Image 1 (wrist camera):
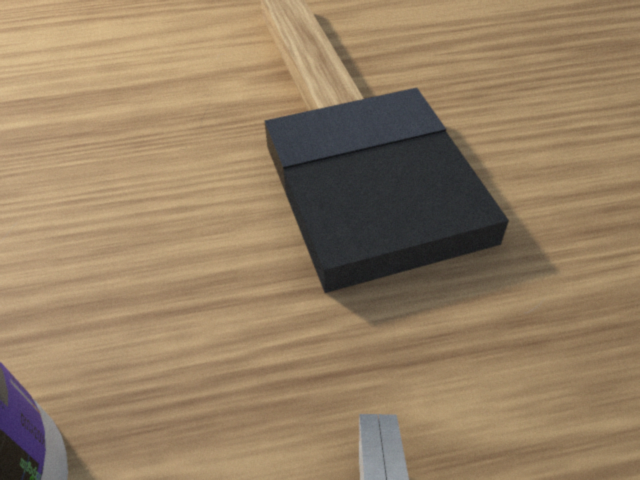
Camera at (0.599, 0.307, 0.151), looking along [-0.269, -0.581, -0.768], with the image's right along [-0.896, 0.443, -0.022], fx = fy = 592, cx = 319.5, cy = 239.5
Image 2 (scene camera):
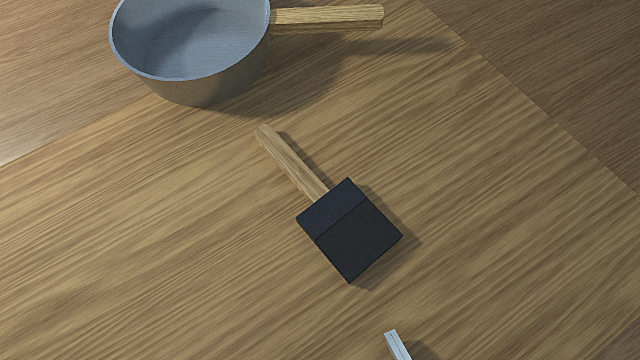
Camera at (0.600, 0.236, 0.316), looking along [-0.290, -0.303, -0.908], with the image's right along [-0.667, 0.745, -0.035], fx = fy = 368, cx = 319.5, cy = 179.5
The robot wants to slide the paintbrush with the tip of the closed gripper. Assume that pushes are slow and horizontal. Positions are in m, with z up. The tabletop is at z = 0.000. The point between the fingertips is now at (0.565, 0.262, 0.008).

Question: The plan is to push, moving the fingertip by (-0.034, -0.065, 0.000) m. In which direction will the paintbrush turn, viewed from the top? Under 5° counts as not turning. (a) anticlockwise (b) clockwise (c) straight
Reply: c

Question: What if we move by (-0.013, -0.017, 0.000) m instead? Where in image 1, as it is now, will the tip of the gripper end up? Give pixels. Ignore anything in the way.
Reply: (386, 359)
